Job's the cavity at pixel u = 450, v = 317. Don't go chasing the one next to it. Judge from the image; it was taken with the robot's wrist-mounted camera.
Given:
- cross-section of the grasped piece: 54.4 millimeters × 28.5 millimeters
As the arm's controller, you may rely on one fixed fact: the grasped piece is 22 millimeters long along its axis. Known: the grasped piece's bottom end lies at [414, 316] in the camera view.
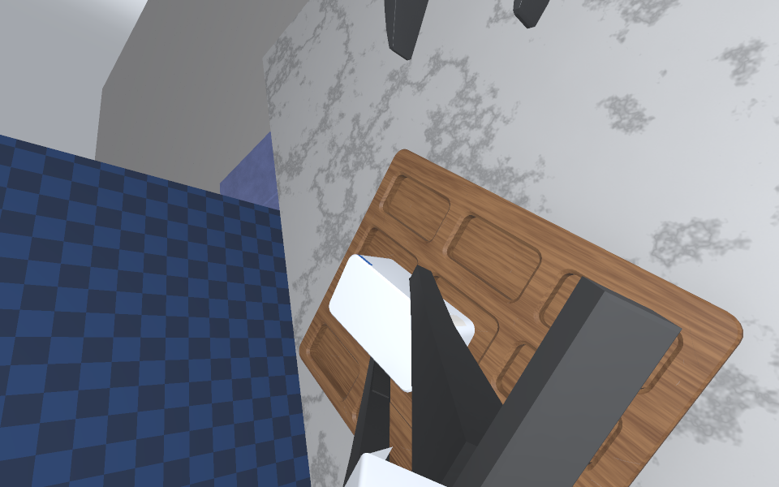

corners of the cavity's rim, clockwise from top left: [432, 272], [499, 324], [472, 368], [410, 311]
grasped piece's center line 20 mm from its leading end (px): [381, 317]
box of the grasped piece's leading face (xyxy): [364, 257, 477, 385]
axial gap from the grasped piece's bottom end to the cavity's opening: 77 mm
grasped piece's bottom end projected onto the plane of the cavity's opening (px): [500, 322]

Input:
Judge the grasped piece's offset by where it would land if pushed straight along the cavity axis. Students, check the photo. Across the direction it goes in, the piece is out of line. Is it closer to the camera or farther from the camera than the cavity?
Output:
Closer

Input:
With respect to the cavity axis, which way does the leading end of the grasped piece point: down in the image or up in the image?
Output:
up

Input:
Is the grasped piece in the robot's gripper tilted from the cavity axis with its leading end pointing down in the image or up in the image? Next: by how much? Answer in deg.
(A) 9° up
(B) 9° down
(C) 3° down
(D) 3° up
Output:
D

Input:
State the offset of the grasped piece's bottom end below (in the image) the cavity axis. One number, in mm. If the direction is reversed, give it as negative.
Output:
1

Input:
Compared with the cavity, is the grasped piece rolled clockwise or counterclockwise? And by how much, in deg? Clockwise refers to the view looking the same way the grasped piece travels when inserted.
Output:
counterclockwise, 1°

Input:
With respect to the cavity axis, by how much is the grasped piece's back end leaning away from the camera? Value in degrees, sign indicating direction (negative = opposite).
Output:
0

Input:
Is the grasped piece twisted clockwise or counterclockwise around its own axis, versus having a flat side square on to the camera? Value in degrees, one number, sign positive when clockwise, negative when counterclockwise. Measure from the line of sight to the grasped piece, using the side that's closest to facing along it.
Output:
35
